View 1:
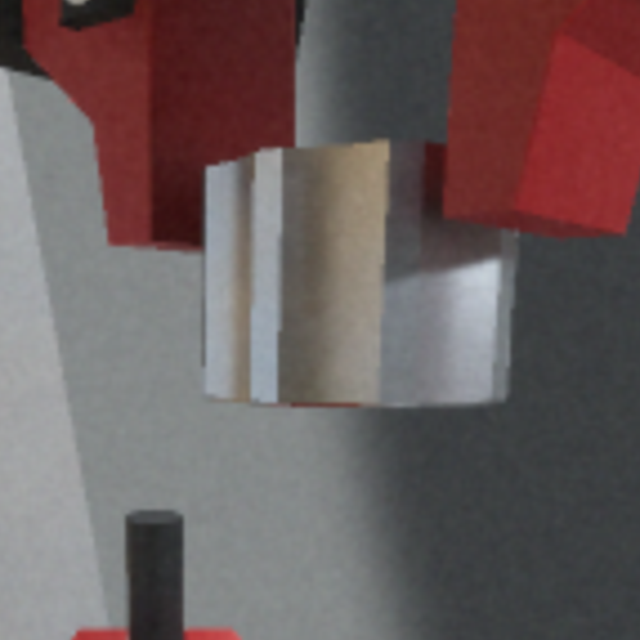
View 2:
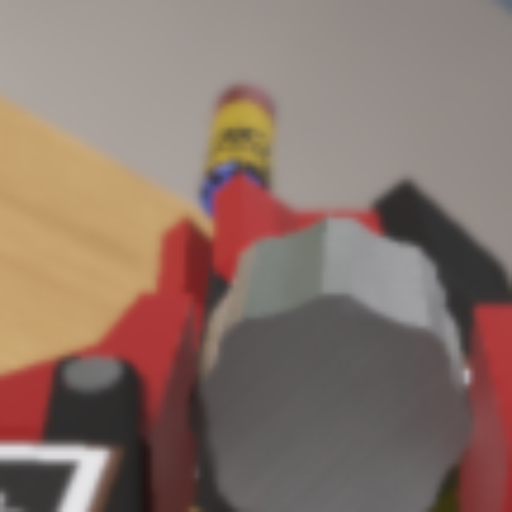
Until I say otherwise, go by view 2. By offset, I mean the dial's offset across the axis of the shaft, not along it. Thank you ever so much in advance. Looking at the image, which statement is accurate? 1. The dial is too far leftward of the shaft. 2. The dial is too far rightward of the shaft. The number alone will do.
2
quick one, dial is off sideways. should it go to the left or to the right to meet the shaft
to the left
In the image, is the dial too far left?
No
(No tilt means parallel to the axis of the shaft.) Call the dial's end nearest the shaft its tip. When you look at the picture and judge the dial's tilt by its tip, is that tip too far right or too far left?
The tip is too far right.
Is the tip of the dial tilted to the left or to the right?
The tip is tilted to the right.
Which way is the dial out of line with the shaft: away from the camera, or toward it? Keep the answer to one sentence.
It is out of line toward the camera.
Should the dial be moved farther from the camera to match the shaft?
Yes
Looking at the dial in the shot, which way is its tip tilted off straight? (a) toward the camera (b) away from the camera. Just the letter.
b
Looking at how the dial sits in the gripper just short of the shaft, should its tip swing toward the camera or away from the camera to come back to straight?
Its tip should swing 4.1° toward the camera.
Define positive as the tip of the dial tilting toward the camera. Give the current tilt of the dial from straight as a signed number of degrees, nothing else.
-4.1
